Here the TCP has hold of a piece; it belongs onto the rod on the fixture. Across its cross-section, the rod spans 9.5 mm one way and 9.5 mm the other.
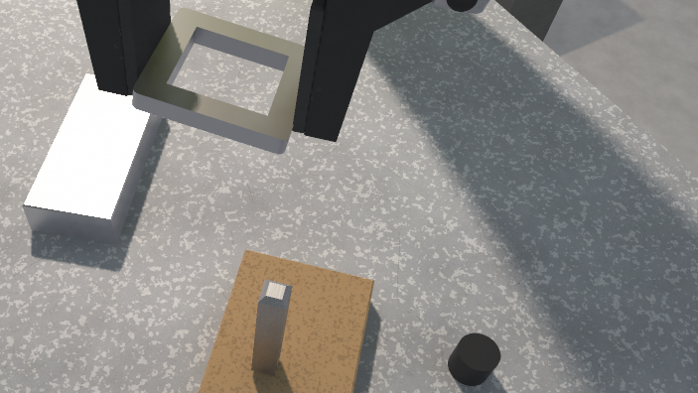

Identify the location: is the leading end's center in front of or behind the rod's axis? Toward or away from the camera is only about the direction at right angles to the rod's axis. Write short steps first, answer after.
Leading end at (227, 85), rod at (275, 290)
Gap along the axis ≈ 92.1 mm
Pushed straight on, it lands at (223, 306)
Its miss has a component of 19.9 px toward the viewer
Scale that way ≈ 2.61 px/mm
Offset = 19.9 / 2.61 = 7.6 mm
Answer: in front
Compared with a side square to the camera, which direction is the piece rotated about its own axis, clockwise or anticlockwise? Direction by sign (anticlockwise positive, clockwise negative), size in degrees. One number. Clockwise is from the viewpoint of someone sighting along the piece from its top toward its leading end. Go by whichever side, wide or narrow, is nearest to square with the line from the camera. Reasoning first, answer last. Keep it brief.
Across its leading end, its midline runs from (155, 62) to (298, 108)
Square to the camera, that would run from (153, 68) to (300, 102)
So it's rolled about 8° clockwise
Answer: -8
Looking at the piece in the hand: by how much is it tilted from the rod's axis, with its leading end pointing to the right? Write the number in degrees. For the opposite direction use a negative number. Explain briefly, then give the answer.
Leading end at (227, 85)
10 mm back along its center line: (235, 45)
If it were straight, that would be at (227, 45)
The difference has a component of 7.5 px to the right
At about 5.04 px/mm, that's 7.5 / 5.04 = 1.5 mm
Its top leans asin(1.5 / 10) = 9° that way, so its leading end points to the left
Answer: -9
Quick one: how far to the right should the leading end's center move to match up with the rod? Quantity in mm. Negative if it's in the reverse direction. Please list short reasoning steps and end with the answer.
Leading end at (227, 85), rod at (275, 290)
Gap along the axis ≈ 92.1 mm
Pushed straight on, it lands at (223, 306)
Its miss has a component of 50.9 px to the left
Scale that way ≈ 3.05 px/mm
Offset = 50.9 / 3.05 = 16.7 mm
Answer: 16.7
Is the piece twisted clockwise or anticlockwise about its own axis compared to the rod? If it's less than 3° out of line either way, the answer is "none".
none
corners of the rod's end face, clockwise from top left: (269, 282), (285, 286), (282, 299), (265, 295)
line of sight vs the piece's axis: 52°
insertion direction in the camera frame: [-0.03, 0.56, 0.83]
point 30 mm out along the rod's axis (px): (283, 237)
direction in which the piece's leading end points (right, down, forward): [-0.19, 0.58, 0.79]
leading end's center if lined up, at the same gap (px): (307, 67)
